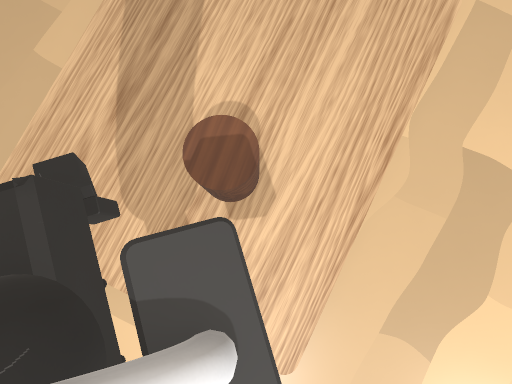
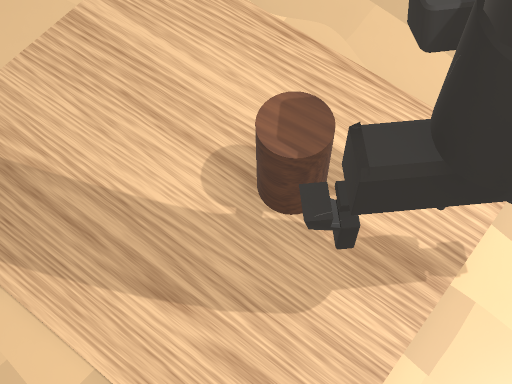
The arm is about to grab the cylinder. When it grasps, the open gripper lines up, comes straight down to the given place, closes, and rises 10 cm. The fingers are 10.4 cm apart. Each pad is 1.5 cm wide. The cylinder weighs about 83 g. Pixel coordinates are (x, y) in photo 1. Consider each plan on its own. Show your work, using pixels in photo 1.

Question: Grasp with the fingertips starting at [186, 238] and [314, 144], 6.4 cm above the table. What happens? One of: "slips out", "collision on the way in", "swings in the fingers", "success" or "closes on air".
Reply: Way in: clear.
The fingers overlap it by 1.2 cm from their tips.
They meet a corner or a slope.
That's too steep for friction to hold.
Answer: slips out

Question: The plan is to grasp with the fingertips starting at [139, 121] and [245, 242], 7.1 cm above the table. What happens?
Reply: Way in: clear.
The fingers overlap it by 0.5 cm from their tips.
They meet a corner or a slope.
That's too steep for friction to hold.
Answer: It slips out as the fingers close.

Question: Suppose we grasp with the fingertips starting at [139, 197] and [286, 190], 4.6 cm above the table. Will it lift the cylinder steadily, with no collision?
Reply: Way in: clear.
The fingers overlap it by 3.0 cm from their tips.
They meet a corner or a slope.
That's too steep for friction to hold.
Answer: No.

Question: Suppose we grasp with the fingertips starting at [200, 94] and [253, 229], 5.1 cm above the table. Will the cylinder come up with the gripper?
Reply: Way in: clear.
The fingers overlap it by 2.5 cm from their tips.
Width at the pads: 4.8 cm
Once gripped, the pads press on it head-on.
Weight: about 83 g
Center of mass: [226, 164], 0.1 cm horizontally from the middle of where it's gripped
The pads can hold that.
Answer: Yes.

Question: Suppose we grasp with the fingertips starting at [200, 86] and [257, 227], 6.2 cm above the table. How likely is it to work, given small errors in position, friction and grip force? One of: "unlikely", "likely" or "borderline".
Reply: Way in: clear.
The fingers overlap it by 1.4 cm from their tips.
Width at the pads: 4.8 cm
Once gripped, the pads press on it head-on.
Weight: about 83 g
Center of mass: [226, 164], 0.4 cm horizontally from the middle of where it's gripped
The pads can hold that.
Answer: likely

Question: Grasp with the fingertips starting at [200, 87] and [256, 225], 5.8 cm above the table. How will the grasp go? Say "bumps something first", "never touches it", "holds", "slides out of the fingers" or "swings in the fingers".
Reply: Way in: clear.
The fingers overlap it by 1.8 cm from their tips.
Width at the pads: 4.8 cm
Once gripped, the pads press on it head-on.
Weight: about 83 g
Center of mass: [226, 164], 0.3 cm horizontally from the middle of where it's gripped
The pads can hold that.
Answer: holds

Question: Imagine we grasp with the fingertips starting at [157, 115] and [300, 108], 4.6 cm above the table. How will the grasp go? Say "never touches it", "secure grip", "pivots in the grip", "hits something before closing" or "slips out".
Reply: Way in: clear.
Between the pads: nothing. They close 0.6 cm to the side of it.
Answer: never touches it

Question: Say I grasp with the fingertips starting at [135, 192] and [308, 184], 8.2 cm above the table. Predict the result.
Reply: Way in: clear.
Between the pads: nothing. They close 0.7 cm short of it.
Answer: The fingers miss it, and close on air.
